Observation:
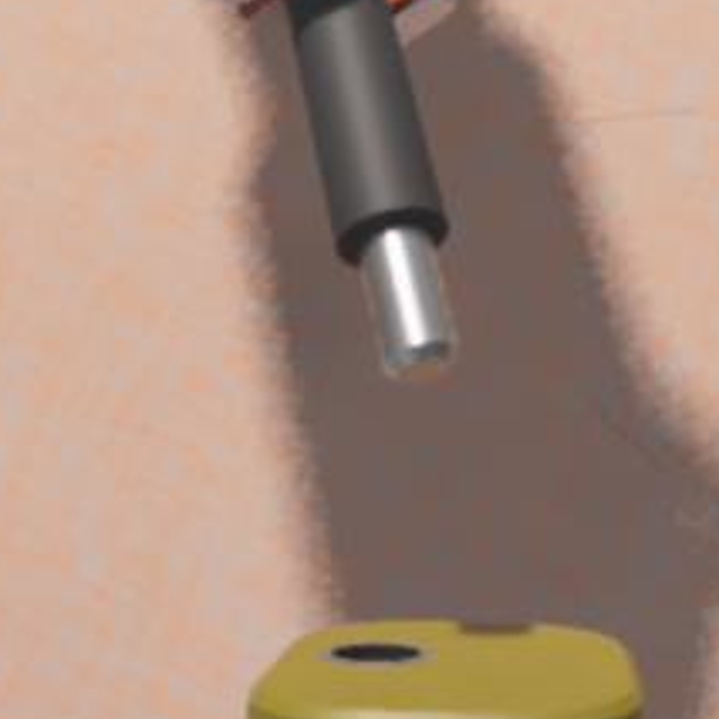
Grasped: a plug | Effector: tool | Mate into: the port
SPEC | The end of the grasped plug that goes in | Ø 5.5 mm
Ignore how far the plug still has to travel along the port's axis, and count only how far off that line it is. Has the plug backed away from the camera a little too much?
No
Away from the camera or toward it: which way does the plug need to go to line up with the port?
away
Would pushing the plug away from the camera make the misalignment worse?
No
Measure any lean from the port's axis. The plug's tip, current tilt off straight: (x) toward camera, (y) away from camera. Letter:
x
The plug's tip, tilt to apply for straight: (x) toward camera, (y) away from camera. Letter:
y
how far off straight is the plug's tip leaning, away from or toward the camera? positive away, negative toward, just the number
-26°
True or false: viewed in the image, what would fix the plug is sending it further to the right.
False
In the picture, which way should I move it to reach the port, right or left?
left
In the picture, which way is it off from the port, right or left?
right
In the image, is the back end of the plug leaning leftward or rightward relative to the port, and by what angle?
Leftward, 14°
